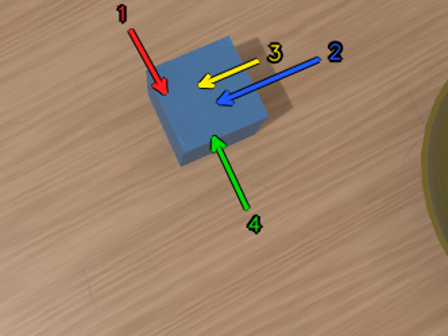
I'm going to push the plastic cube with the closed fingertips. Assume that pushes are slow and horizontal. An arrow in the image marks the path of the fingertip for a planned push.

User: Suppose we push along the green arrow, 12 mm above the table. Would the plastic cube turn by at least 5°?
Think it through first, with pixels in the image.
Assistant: The push goes from [246, 208] to [214, 138].
In the image, it goes mostly up.
The center of mass is at [203, 104]. Projected to the push's height, it's at [202, 109].
The push's line passes through the center of mass.
Pushing up, through the center of mass, slides it with almost no turn.
Answer: No
